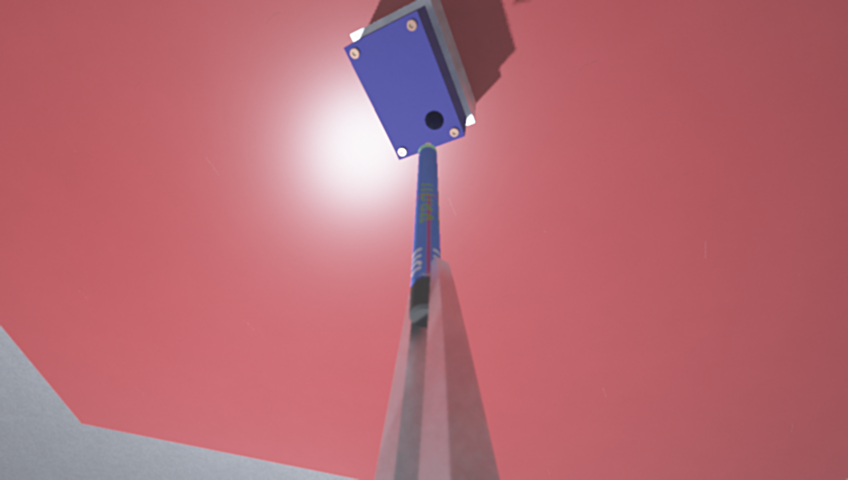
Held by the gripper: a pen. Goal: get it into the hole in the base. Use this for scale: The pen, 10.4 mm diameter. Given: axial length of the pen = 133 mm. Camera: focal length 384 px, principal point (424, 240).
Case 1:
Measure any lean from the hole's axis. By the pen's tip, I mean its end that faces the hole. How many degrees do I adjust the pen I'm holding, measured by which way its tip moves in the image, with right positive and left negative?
7°
